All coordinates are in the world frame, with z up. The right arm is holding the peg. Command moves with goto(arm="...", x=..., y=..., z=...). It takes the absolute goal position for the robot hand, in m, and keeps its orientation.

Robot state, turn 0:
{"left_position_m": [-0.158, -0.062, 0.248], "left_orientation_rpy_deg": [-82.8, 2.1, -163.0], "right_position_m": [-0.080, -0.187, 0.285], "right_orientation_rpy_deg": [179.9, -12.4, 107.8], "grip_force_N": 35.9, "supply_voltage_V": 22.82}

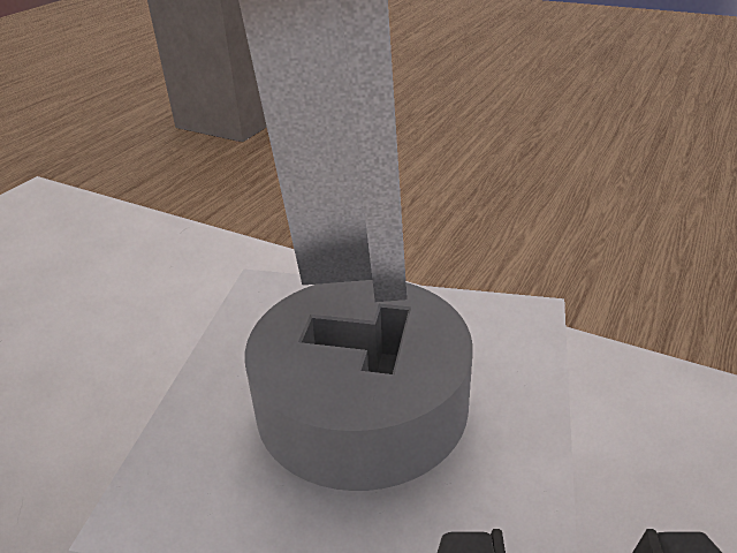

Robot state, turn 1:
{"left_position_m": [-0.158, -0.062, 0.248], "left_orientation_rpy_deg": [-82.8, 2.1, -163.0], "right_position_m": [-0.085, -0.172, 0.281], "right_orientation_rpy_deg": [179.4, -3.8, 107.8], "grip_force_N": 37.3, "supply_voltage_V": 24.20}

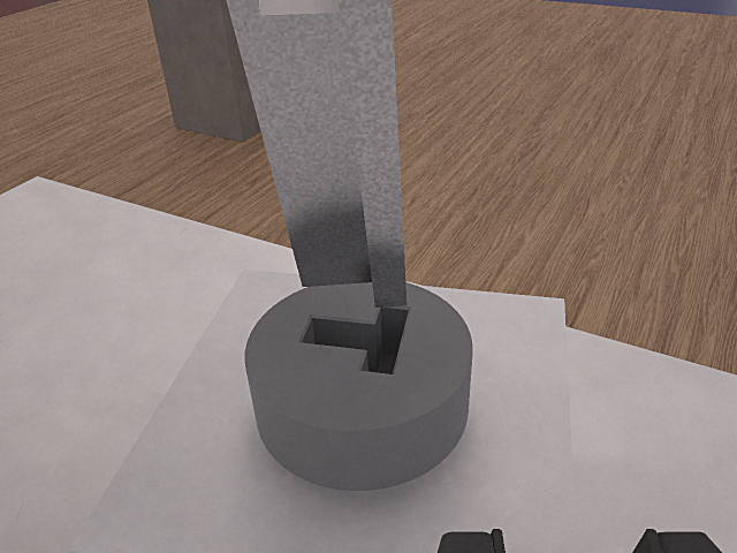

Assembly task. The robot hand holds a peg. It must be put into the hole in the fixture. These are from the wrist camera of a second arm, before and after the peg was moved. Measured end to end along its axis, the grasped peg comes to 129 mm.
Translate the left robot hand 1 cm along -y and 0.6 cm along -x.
goto(arm="left", x=-0.164, y=-0.072, z=0.248)
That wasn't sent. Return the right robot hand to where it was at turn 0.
goto(arm="right", x=-0.080, y=-0.187, z=0.285)
